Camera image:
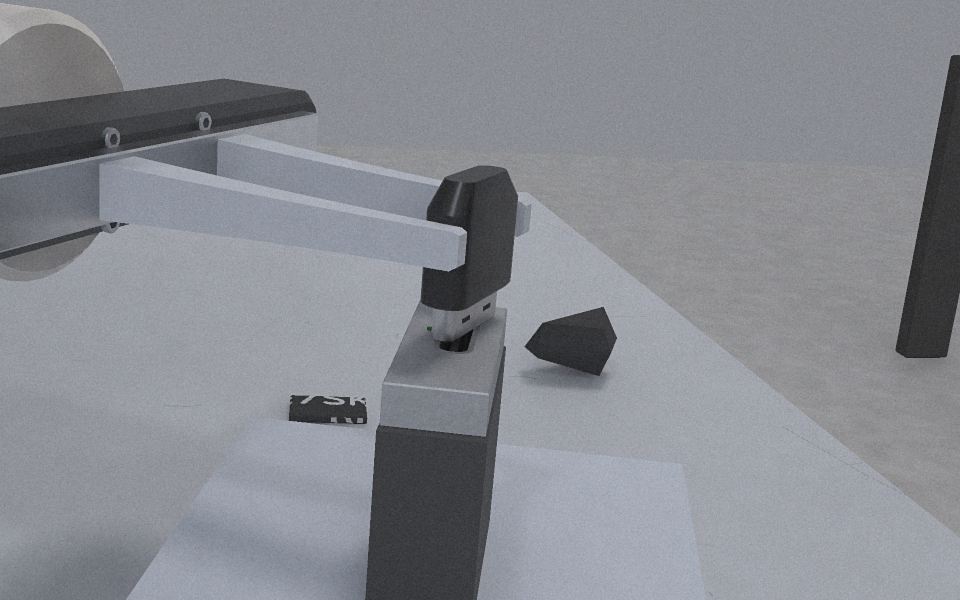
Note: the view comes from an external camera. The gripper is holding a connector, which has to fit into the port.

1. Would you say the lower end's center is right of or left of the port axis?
Right

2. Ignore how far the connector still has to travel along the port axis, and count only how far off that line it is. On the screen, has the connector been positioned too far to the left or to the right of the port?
It has been positioned too far to the right.

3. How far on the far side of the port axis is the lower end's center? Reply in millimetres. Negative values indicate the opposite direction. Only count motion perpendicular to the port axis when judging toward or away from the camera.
4

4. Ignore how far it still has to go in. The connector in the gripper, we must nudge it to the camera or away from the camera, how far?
To the camera, 4 mm.

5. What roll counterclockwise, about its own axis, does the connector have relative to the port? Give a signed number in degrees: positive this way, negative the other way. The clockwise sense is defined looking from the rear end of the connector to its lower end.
-19

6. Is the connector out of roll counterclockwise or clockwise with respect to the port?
Clockwise

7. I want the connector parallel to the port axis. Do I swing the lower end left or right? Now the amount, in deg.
0 deg

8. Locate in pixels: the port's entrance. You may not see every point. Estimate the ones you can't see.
[458, 332]

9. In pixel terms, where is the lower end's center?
[464, 326]

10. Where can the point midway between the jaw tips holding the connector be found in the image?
[496, 233]

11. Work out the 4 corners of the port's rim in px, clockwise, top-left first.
[450, 313], [477, 316], [466, 353], [437, 350]

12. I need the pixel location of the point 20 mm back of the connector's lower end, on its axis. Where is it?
[471, 236]

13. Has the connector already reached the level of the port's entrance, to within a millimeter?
Yes

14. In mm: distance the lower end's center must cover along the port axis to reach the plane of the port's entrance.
0 mm

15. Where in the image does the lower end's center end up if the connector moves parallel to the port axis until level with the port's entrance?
[464, 327]
